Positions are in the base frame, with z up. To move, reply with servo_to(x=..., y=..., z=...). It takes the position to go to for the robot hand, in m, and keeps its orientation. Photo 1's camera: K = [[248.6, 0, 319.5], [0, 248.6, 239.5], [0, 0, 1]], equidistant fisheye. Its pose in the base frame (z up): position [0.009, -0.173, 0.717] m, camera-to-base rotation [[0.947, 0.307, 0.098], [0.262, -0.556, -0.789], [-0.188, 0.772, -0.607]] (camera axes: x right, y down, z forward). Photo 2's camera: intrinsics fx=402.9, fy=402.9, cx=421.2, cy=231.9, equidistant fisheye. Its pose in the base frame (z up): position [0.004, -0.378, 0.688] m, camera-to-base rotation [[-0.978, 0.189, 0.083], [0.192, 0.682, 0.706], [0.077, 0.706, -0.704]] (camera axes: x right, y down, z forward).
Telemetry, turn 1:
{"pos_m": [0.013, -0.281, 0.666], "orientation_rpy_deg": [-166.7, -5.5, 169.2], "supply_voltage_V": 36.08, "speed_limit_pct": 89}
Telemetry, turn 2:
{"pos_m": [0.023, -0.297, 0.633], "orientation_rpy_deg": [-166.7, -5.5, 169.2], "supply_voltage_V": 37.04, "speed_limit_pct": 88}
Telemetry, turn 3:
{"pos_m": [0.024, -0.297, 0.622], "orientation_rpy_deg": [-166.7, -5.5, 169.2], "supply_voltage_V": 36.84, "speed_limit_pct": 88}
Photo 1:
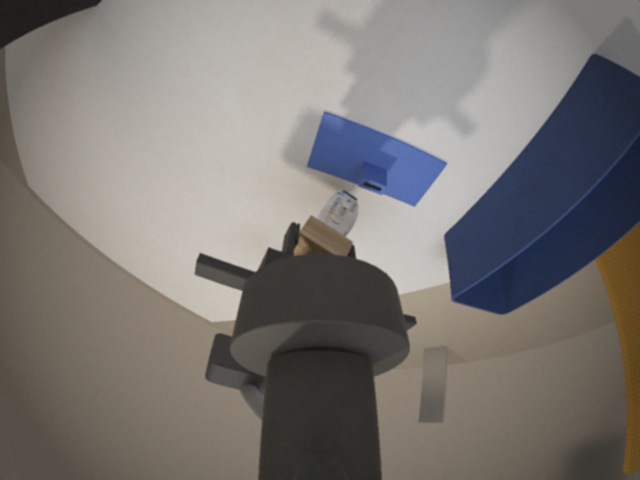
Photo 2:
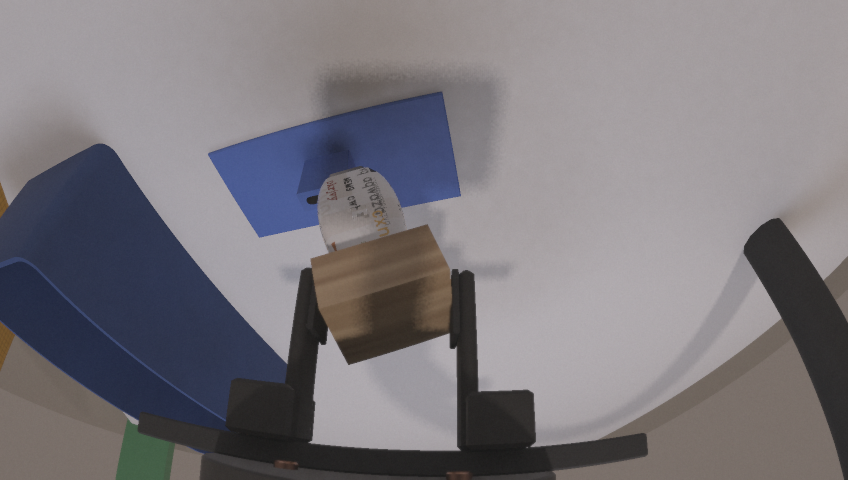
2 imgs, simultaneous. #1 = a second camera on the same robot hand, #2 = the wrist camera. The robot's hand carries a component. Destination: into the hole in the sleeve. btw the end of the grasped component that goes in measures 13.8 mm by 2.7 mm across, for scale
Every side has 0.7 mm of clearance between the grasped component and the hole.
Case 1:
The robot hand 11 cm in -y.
servo_to(x=0.024, y=-0.407, z=0.622)
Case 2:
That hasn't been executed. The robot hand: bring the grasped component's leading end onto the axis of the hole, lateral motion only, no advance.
servo_to(x=0.037, y=-0.285, z=0.622)
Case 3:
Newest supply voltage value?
36.84 V
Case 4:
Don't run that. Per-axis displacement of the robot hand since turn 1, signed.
[0.011, -0.016, -0.044]
